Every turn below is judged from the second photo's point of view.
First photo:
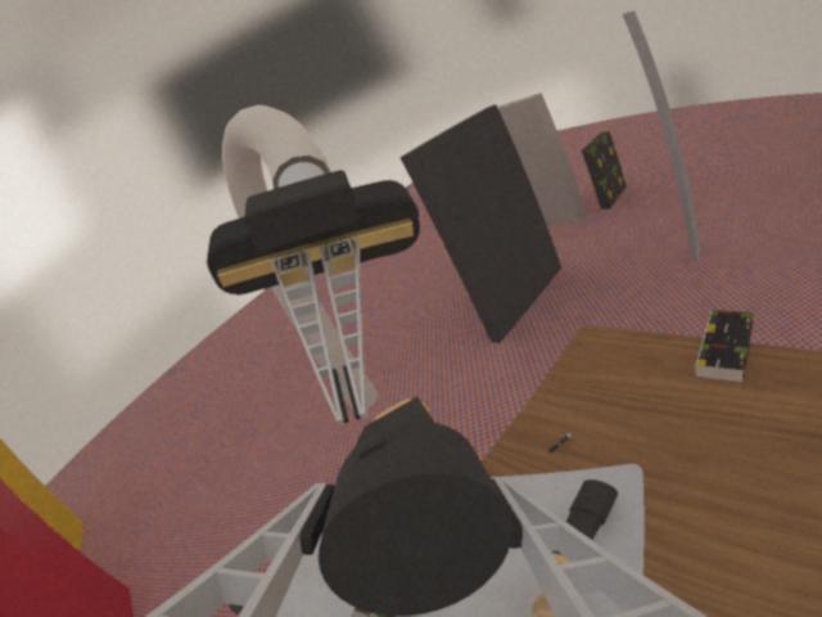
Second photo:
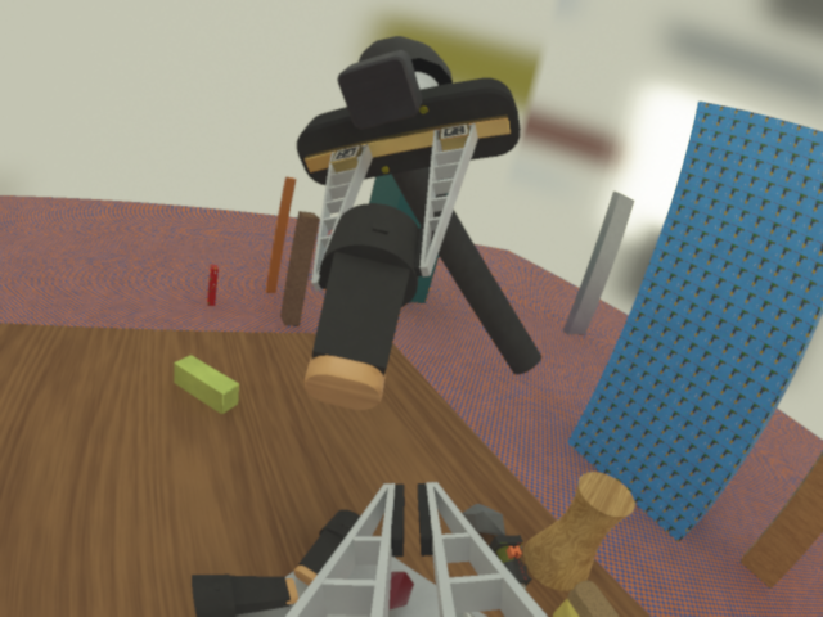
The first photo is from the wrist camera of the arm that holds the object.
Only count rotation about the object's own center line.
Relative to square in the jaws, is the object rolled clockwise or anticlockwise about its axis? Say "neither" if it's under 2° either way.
Clockwise

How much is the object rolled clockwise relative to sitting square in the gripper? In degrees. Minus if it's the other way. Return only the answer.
29

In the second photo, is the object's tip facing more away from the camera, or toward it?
Toward
